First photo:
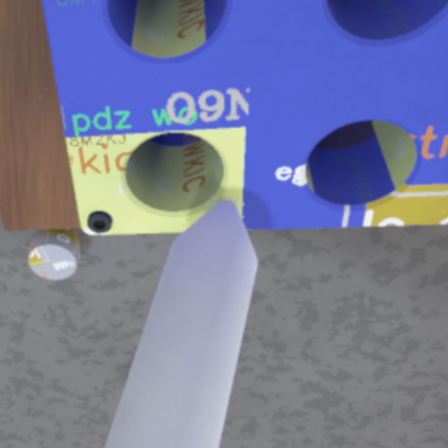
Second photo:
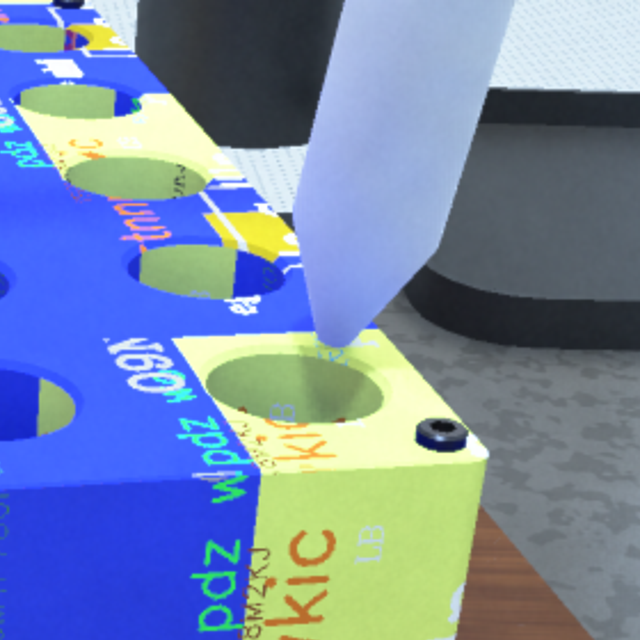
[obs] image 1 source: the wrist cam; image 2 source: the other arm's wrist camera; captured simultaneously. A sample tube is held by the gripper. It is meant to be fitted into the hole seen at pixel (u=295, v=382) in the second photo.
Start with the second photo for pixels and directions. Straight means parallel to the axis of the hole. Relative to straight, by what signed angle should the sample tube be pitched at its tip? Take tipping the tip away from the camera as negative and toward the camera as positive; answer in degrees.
+10°
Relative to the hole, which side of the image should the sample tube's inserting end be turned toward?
Right
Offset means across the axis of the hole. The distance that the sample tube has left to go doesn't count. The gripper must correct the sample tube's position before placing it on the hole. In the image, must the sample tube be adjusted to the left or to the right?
To the left
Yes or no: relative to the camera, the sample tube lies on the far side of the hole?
Yes
